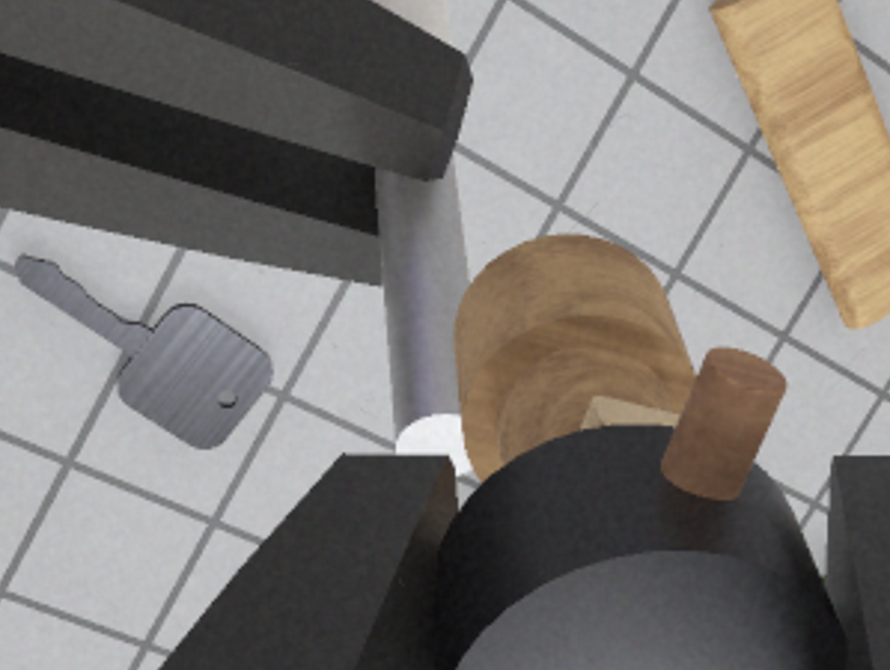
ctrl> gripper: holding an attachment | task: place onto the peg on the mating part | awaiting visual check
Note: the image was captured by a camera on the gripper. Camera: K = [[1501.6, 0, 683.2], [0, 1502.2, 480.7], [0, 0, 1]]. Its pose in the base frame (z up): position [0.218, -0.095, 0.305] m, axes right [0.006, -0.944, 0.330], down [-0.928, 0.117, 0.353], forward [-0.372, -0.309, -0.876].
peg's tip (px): (443, 446)
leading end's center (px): (564, 334)
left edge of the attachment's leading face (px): (454, 348)
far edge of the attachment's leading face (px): (574, 427)
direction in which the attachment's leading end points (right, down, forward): [-0.17, -0.54, 0.83]
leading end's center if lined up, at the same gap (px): (448, 491)
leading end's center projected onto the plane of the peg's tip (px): (555, 289)

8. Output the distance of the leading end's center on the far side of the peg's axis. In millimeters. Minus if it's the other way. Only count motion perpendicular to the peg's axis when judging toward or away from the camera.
-17

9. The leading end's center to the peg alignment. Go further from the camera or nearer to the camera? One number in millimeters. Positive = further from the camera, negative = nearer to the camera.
17

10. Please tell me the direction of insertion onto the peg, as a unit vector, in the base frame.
[0.47, -0.12, -0.88]

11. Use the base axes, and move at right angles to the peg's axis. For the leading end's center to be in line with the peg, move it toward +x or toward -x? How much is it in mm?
-x, 16 mm

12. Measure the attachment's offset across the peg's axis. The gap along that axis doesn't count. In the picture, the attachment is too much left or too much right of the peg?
Too much right

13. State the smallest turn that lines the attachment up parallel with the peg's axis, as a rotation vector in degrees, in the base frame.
[2, -17, 3]

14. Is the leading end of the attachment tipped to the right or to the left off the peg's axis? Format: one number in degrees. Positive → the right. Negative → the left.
0

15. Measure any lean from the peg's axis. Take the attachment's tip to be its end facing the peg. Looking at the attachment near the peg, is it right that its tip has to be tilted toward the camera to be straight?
Yes

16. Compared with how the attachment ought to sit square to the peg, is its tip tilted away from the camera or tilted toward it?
Away from the camera
